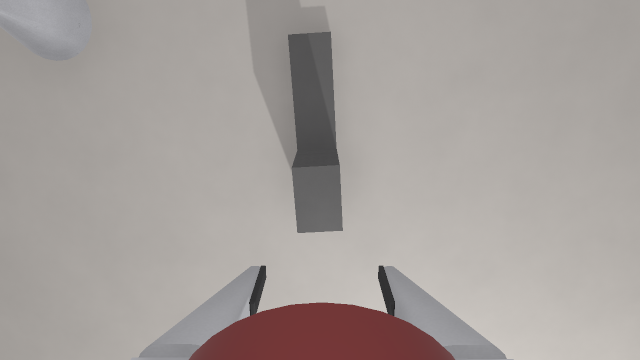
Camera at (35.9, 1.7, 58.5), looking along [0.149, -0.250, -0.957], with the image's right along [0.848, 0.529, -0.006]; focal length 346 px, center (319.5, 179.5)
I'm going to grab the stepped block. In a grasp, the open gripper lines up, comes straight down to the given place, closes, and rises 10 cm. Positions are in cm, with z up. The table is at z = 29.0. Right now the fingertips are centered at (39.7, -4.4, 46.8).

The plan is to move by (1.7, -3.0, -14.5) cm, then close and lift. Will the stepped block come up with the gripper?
Yes
